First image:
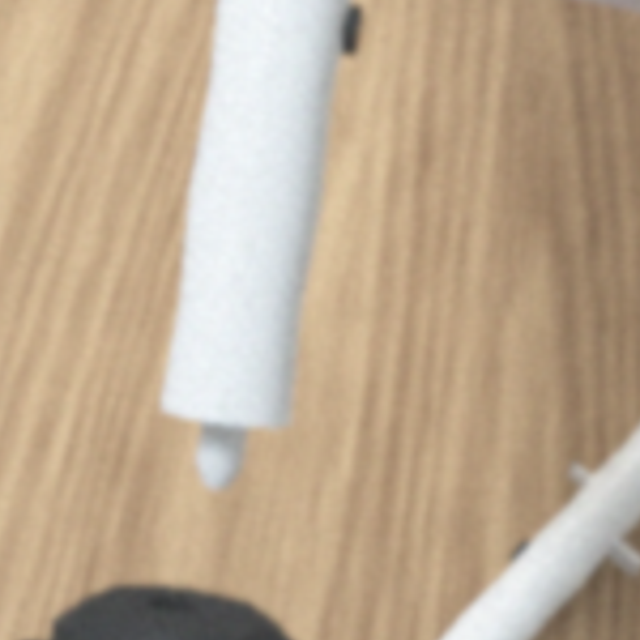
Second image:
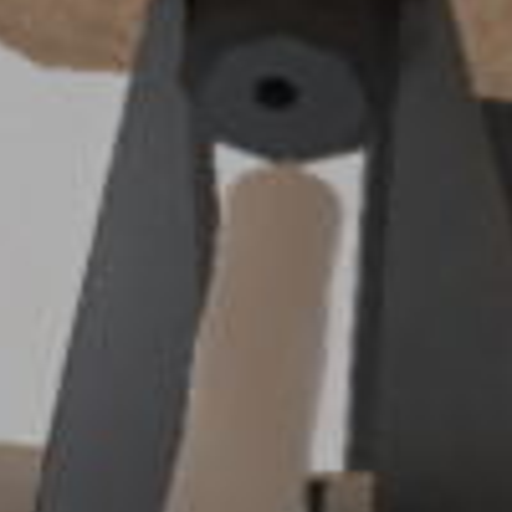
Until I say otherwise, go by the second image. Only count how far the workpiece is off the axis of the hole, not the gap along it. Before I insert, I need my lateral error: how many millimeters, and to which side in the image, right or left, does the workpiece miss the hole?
2.1 mm, right

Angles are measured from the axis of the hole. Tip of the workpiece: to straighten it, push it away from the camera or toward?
Toward

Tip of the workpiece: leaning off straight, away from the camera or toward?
Away
